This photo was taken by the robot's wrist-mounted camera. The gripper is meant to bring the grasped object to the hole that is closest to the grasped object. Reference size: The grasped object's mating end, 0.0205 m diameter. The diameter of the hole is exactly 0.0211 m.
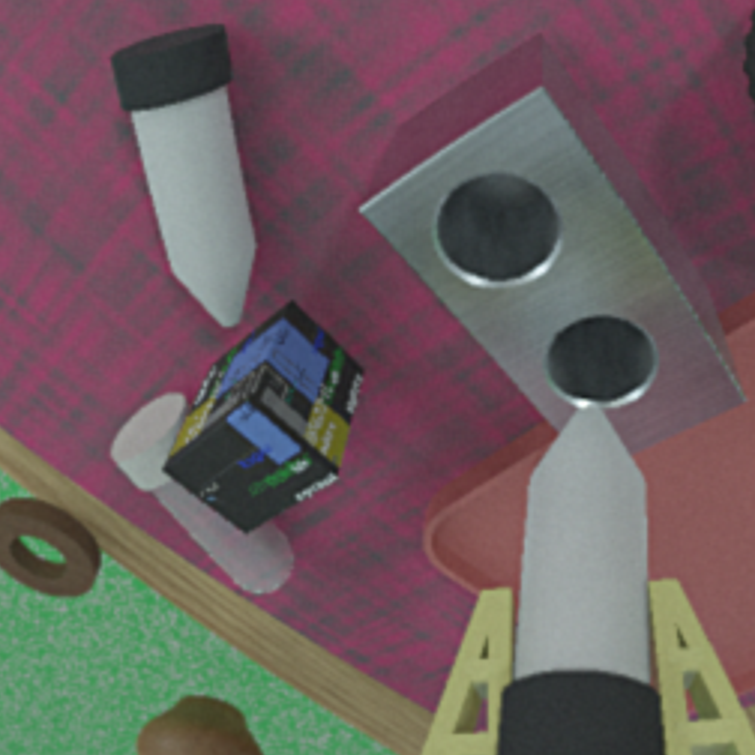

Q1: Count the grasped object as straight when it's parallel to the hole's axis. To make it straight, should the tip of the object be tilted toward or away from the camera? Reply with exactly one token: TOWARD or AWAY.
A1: AWAY
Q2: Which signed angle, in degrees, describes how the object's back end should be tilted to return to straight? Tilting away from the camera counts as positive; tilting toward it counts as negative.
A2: -5°
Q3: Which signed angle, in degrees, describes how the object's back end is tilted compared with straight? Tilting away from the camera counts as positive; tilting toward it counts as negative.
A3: +5°
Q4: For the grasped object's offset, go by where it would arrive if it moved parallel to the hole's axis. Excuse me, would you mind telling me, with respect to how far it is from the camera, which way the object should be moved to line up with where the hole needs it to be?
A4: Nearer the camera
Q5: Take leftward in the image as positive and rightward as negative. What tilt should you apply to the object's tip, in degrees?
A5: 5°
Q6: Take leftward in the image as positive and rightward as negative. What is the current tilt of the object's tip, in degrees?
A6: -5°
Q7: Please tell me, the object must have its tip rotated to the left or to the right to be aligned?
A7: To the left.
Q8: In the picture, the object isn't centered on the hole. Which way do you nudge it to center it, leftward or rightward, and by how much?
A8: Rightward, 3.3 mm
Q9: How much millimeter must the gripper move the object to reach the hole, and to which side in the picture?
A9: 3.3 mm to the right
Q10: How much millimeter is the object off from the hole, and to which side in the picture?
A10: 3.3 mm to the left
